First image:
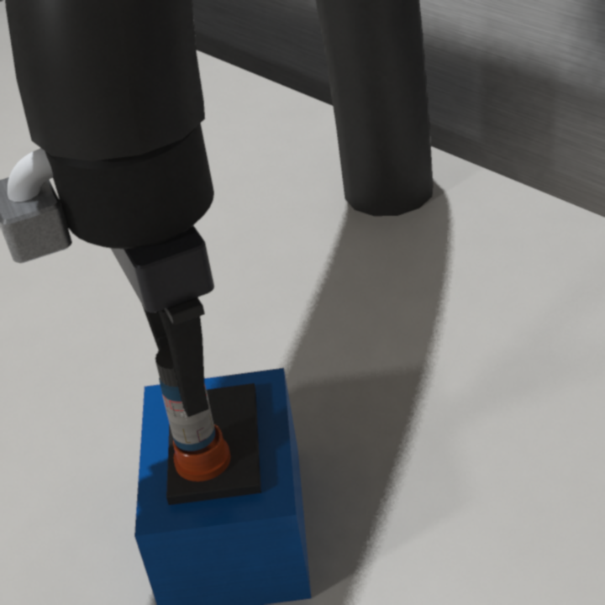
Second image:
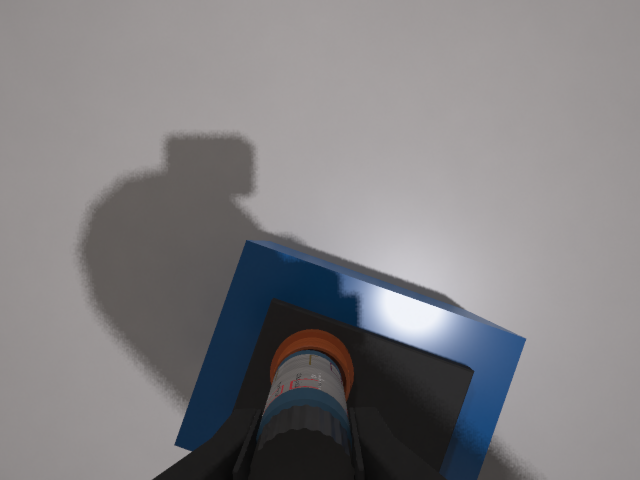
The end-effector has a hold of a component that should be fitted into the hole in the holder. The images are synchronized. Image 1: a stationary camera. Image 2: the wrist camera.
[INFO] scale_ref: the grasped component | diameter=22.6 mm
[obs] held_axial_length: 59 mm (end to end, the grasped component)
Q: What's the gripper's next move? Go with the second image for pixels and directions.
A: Shift the component 1.0 mm right and 1.3 mm farther from the camera. Then slide it straight in.
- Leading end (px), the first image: (195, 438)
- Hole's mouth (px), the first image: (197, 438)
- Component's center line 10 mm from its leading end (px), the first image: (192, 425)
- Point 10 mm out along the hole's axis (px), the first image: (194, 425)
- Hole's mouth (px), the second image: (310, 384)
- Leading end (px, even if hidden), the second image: (308, 382)
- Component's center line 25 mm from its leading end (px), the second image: (306, 412)
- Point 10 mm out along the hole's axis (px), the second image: (309, 395)
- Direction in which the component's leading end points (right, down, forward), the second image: [-0.01, -0.01, 1.00]
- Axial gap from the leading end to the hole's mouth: 1.4 mm
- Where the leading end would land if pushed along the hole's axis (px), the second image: (308, 380)
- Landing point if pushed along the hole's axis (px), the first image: (195, 440)
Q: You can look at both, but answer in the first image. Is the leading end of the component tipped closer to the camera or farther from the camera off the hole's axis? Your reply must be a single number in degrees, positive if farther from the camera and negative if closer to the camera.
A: -1
